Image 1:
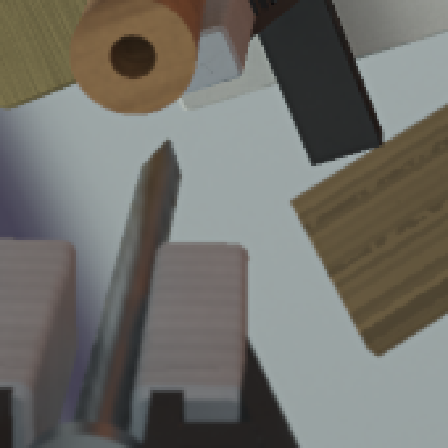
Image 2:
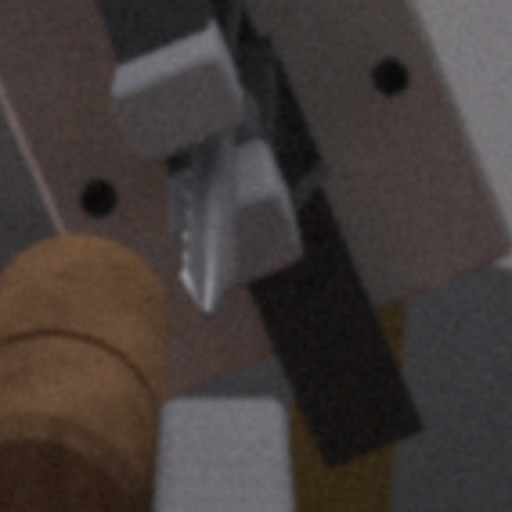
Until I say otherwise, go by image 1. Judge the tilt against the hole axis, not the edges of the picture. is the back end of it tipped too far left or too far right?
left
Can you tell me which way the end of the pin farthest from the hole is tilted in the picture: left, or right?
Left
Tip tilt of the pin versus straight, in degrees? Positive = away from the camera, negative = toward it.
-2.4°
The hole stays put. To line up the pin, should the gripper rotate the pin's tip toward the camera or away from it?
Rotate the tip 2.4° away from the camera.
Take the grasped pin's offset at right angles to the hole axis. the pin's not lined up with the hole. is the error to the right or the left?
to the right
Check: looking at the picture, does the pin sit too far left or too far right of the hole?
Too far right
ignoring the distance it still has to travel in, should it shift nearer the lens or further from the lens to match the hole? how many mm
nearer the lens, 6.8 mm
